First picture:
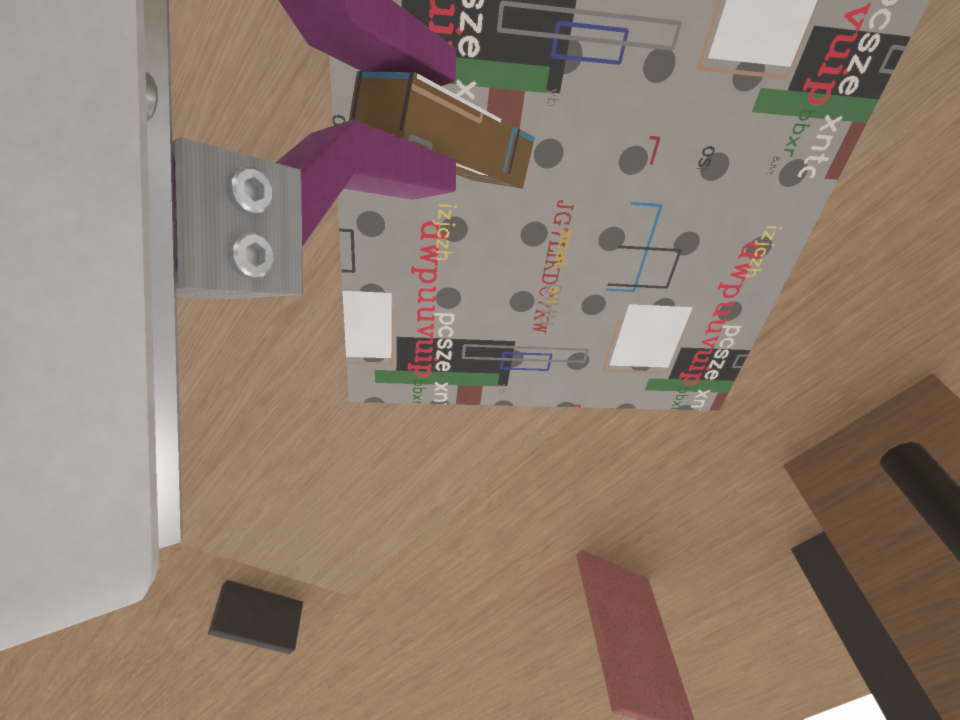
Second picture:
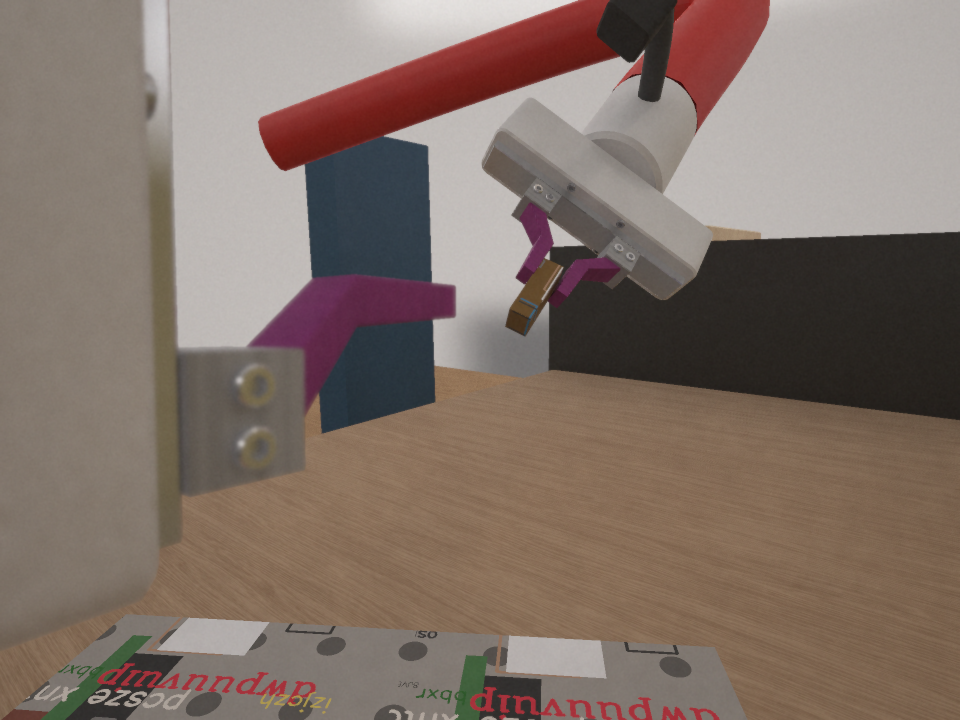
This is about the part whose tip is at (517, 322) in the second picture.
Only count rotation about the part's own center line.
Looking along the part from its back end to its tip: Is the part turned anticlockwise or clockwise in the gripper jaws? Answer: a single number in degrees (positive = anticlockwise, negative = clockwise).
-15.7

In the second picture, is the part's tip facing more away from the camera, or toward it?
toward

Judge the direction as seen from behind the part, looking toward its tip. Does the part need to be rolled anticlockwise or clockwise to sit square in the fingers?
anticlockwise

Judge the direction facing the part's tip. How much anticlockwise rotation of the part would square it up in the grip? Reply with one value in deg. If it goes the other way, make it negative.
-15.7

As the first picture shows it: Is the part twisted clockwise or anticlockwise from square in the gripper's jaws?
clockwise
